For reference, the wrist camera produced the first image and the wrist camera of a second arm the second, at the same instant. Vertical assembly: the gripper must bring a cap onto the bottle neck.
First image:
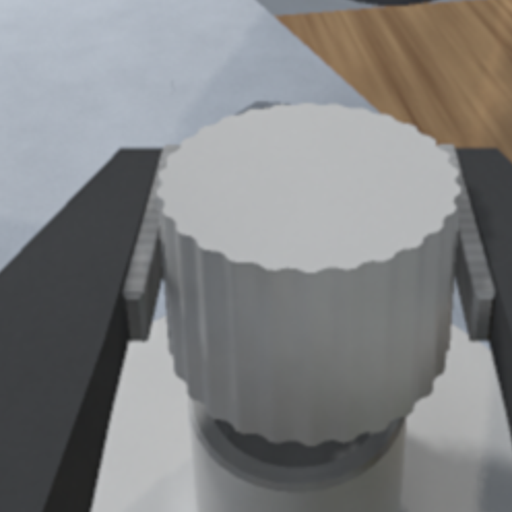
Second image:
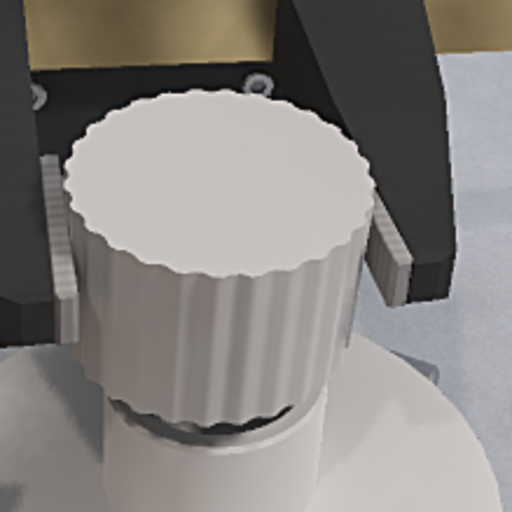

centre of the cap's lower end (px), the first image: [309, 325]
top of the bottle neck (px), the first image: [298, 382]
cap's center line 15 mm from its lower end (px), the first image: [308, 212]
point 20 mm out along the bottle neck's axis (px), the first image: [297, 248]
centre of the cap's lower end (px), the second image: [210, 315]
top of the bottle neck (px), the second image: [217, 368]
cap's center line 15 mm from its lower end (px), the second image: [219, 211]
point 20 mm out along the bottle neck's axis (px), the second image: [226, 227]
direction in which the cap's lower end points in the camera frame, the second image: [-0.14, 0.84, 0.53]
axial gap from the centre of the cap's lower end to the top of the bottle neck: 8.4 mm
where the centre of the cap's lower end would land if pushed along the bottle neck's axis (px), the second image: [207, 372]
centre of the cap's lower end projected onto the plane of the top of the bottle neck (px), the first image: [309, 378]
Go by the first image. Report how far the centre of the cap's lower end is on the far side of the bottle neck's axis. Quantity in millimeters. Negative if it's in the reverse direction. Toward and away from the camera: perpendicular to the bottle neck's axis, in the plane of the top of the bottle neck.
0.5
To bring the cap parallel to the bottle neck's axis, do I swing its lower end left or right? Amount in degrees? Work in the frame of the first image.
0°
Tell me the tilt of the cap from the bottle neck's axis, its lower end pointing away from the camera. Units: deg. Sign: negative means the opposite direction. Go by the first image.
-4
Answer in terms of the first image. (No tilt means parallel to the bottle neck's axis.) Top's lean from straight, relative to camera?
4° away from the camera.
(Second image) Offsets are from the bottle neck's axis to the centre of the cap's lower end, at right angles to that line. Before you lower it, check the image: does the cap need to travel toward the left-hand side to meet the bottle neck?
No
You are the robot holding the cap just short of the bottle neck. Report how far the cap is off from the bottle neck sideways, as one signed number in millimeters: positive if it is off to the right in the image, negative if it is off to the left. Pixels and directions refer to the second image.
-1.2 mm
